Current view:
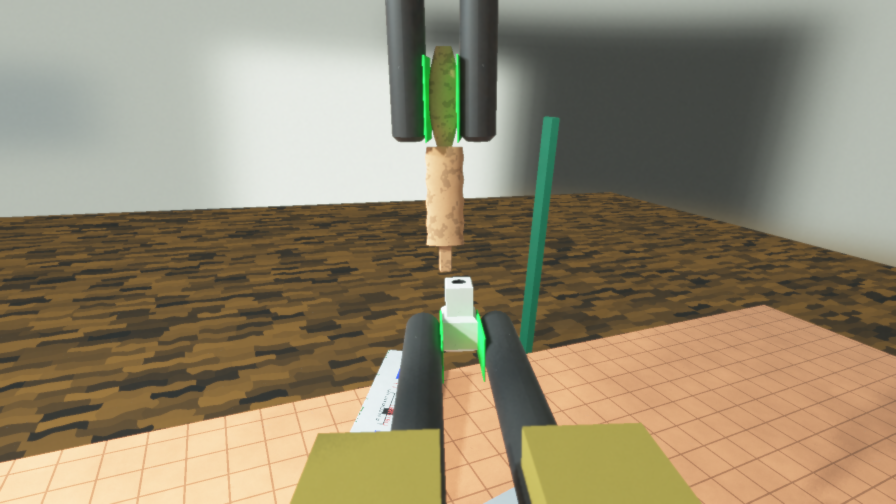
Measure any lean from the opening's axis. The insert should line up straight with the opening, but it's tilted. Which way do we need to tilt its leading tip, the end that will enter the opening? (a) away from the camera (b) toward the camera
a
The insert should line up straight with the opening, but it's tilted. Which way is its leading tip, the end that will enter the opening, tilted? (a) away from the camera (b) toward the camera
b
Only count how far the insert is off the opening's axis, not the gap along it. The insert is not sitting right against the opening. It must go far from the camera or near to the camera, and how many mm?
Near to the camera, by 9.7 mm.
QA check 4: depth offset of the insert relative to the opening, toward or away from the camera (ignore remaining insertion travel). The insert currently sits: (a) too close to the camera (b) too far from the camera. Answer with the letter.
b
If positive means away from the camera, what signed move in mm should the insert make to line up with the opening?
-9.7 mm
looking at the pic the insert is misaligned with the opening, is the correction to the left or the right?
to the right
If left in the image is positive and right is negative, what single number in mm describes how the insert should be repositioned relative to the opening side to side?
-4.4 mm
